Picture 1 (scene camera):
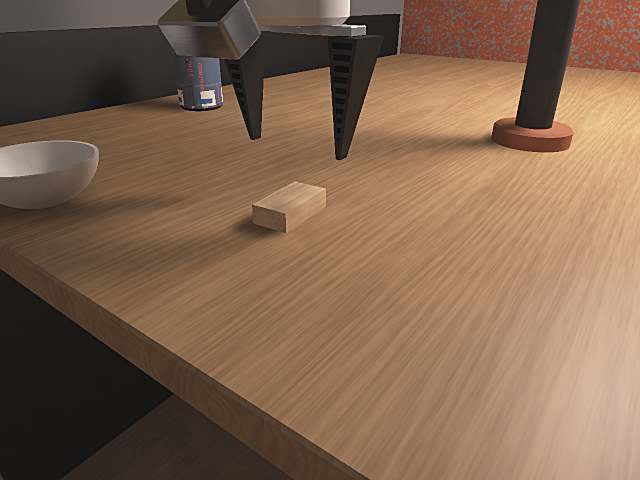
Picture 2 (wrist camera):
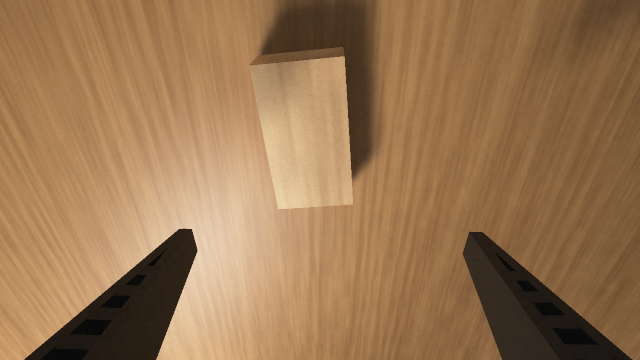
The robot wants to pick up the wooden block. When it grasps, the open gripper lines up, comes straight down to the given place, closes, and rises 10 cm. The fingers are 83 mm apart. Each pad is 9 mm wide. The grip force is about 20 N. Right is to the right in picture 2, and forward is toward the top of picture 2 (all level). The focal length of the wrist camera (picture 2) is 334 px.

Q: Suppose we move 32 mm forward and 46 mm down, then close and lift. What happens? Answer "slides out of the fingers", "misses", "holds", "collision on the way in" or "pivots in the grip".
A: holds

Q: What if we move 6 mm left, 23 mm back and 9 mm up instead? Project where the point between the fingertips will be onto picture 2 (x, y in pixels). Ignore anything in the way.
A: (308, 314)
